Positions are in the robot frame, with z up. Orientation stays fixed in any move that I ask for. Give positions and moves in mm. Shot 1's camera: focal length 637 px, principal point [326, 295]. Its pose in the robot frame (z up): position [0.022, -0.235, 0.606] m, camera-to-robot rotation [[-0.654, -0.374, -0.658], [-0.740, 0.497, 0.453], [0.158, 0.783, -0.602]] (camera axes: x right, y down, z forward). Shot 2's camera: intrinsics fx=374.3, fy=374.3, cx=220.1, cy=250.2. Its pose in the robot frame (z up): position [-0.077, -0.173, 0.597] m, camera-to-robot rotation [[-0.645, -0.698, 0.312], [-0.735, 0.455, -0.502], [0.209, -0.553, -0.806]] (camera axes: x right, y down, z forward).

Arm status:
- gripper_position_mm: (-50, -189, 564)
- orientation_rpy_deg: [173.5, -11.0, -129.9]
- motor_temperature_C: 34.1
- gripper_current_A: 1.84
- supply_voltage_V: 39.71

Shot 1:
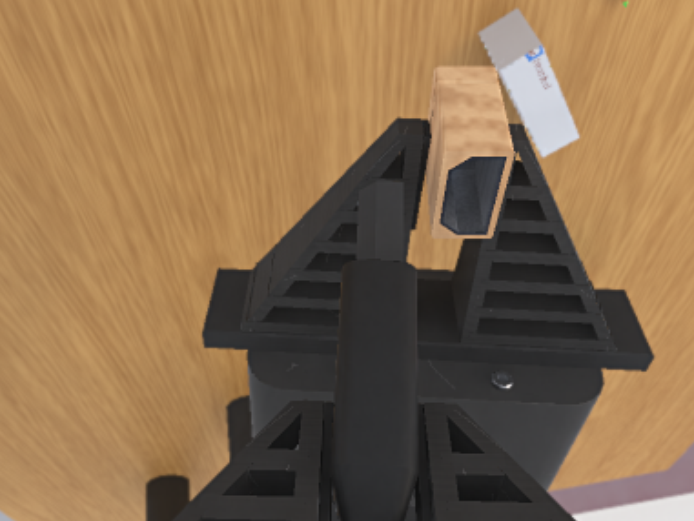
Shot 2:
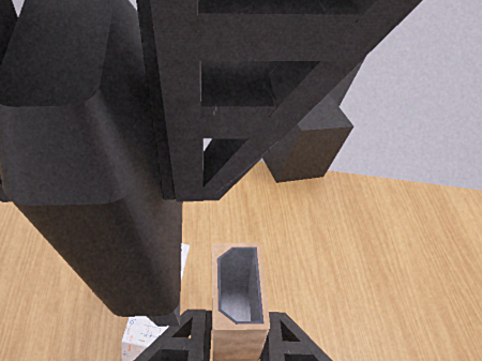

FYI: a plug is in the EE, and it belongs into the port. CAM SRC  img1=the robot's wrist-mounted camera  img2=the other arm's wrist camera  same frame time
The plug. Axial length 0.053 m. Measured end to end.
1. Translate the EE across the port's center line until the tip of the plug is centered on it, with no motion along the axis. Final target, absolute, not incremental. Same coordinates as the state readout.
(-58, -202, 567)
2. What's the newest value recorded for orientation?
[173.5, -11.0, -129.9]
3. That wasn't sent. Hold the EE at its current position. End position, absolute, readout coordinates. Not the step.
(-50, -189, 564)
